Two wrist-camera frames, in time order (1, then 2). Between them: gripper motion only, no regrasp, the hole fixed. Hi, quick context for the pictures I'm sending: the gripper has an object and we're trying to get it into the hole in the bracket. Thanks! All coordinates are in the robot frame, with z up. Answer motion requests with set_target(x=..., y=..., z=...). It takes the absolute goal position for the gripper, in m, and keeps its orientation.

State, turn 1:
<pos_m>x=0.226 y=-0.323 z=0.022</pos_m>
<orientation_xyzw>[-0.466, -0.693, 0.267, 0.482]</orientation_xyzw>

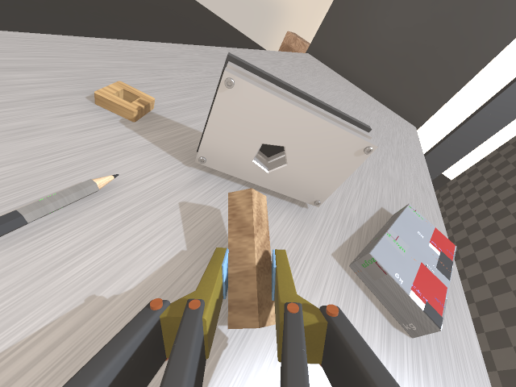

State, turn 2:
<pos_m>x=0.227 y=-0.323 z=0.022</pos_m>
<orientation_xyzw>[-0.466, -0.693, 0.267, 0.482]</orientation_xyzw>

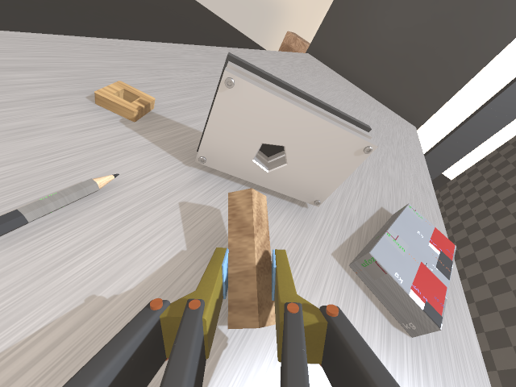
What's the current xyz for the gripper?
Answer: x=0.227 y=-0.323 z=0.022
